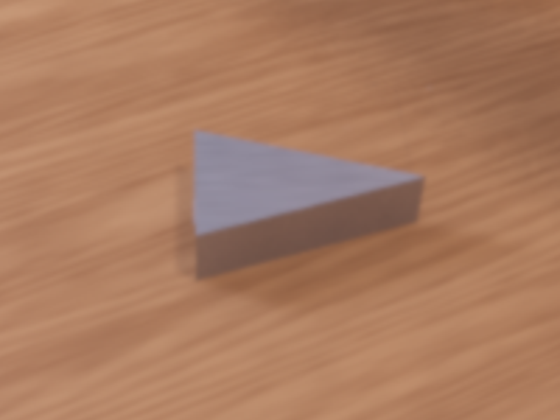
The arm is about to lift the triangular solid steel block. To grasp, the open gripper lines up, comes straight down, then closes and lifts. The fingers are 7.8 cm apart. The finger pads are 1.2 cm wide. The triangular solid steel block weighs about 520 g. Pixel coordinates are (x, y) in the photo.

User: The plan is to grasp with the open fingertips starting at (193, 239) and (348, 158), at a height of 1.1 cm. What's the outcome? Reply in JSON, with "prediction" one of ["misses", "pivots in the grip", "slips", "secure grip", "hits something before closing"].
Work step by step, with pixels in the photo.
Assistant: Way in: a finger hits the triangular solid steel block at (201, 224).
Answer: {"prediction": "hits something before closing"}
